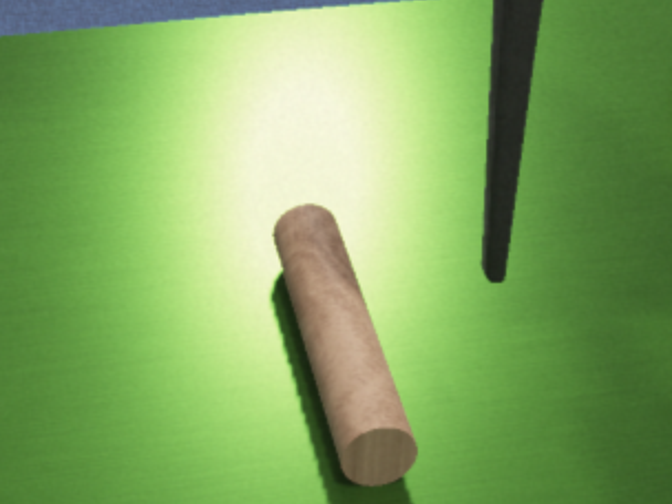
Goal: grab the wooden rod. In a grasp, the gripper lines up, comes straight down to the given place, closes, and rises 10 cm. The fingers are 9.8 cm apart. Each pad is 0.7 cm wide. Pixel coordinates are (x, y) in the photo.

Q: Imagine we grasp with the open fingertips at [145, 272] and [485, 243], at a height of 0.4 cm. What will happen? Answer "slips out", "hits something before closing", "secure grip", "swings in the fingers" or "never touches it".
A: secure grip
